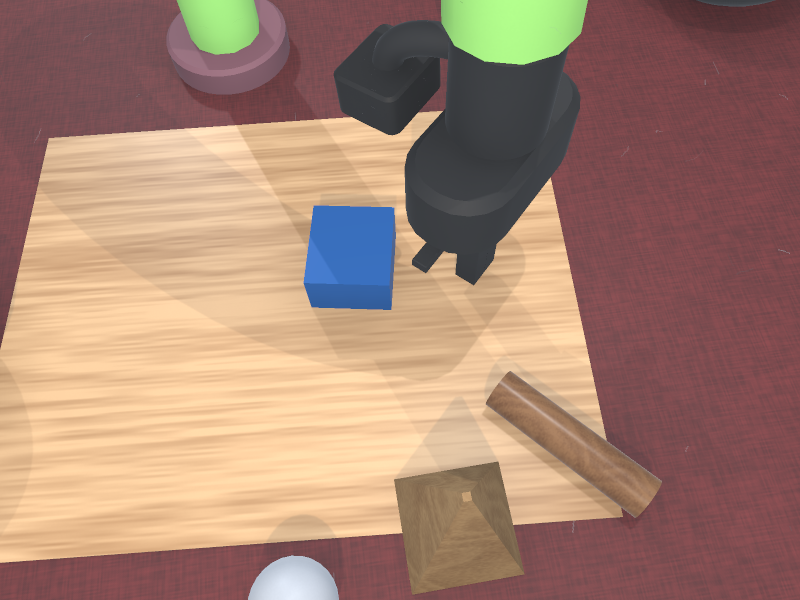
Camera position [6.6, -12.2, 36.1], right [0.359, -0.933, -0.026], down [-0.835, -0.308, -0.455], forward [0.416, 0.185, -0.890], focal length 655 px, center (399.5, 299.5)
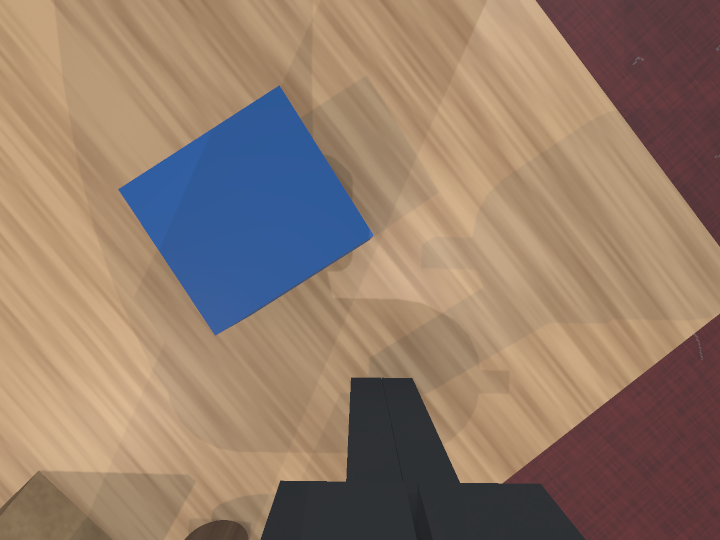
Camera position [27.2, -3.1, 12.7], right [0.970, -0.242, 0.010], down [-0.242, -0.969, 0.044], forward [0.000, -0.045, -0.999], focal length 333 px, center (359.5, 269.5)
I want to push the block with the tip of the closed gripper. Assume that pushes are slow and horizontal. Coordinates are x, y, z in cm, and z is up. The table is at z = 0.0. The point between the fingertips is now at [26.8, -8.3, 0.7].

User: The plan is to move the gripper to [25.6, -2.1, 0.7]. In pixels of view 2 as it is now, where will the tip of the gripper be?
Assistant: [305, 237]

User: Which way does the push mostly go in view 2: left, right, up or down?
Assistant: up

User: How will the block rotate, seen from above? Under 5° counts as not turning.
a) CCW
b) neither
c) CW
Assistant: a
